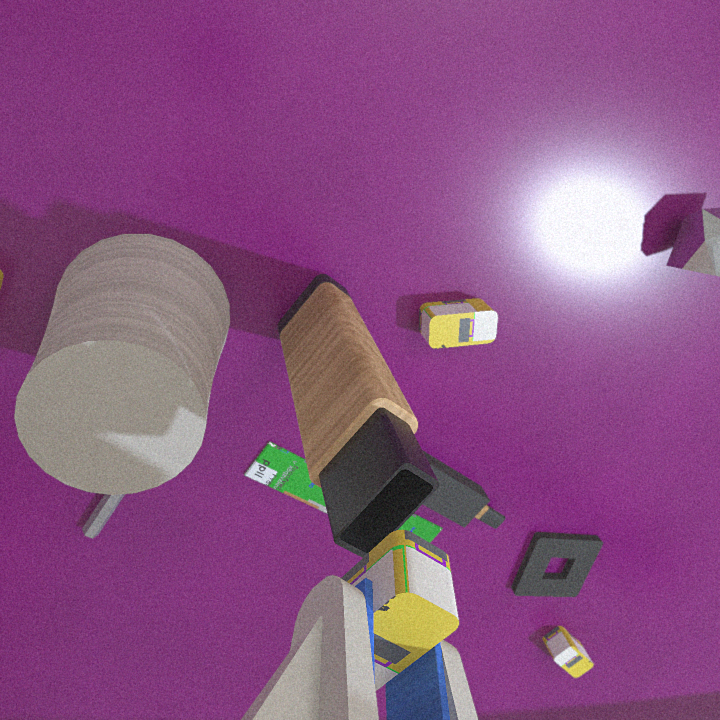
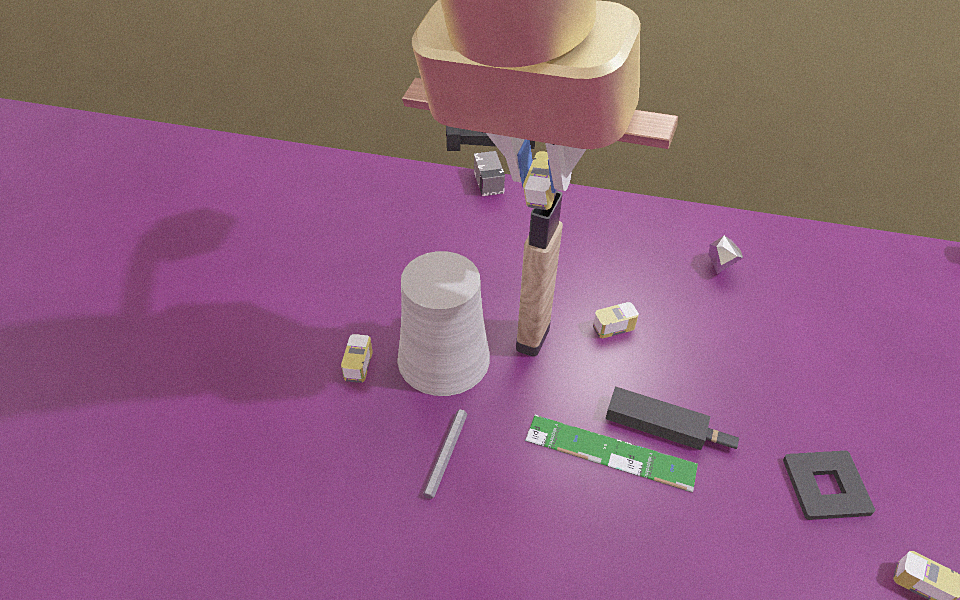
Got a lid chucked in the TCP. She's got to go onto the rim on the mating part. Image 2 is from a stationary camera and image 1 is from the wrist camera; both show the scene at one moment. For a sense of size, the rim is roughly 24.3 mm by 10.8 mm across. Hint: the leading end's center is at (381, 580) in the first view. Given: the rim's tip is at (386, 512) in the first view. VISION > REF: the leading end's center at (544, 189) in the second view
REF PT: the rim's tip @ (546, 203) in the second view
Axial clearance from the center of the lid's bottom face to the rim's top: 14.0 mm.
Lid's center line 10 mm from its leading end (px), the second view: (542, 176)
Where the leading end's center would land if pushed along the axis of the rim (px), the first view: (366, 531)
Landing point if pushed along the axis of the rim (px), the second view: (542, 209)
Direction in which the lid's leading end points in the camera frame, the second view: [0.15, 0.57, 0.81]
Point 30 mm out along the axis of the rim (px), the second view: (551, 158)

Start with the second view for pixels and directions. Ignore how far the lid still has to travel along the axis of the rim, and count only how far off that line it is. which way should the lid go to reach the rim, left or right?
right

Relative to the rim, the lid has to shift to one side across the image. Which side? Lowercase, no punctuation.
right
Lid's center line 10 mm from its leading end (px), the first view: (383, 625)

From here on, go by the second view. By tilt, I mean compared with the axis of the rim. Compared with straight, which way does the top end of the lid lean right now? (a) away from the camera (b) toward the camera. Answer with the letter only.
b

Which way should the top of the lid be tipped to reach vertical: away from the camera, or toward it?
away
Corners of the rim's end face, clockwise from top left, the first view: (406, 460), (442, 483), (368, 560), (330, 541)

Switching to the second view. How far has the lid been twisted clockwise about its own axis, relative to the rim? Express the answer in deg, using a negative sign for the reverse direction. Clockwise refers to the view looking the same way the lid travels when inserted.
-3

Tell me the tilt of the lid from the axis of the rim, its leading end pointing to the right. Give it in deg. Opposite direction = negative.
9

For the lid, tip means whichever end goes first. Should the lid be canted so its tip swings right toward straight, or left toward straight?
Left

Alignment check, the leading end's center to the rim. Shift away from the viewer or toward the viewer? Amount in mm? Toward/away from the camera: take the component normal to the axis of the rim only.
Away, 5.9 mm

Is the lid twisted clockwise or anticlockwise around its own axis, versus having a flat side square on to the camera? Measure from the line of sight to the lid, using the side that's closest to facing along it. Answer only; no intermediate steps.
Clockwise

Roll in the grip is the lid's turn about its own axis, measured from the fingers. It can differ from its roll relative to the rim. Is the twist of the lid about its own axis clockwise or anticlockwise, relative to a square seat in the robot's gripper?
Anticlockwise
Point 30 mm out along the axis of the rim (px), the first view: (428, 628)
